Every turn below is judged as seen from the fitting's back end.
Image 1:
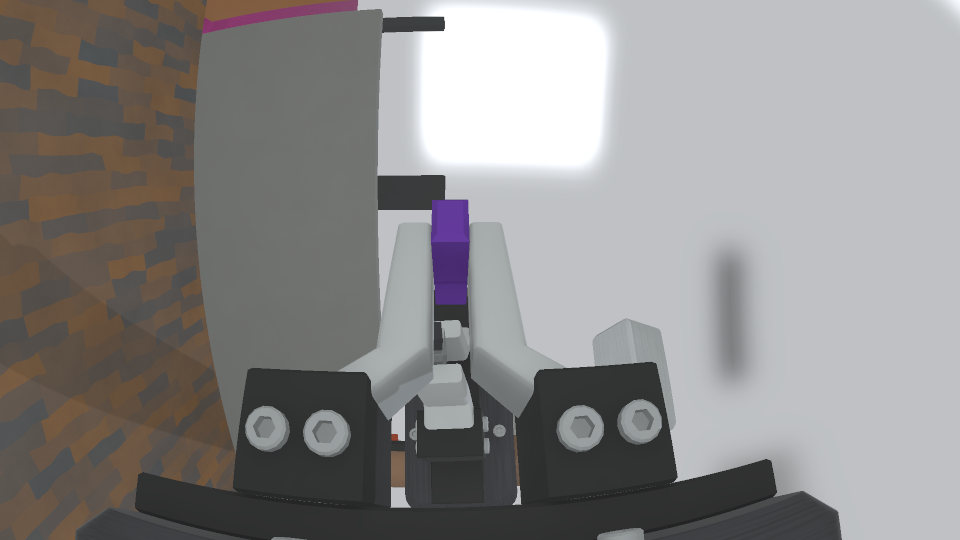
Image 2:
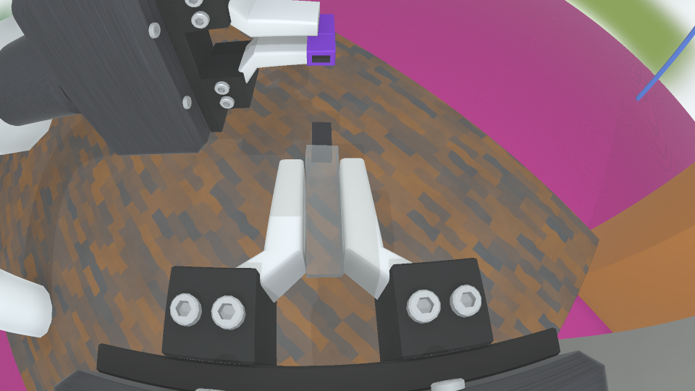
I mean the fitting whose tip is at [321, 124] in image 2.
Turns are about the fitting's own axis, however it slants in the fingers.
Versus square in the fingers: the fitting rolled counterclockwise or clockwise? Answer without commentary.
clockwise
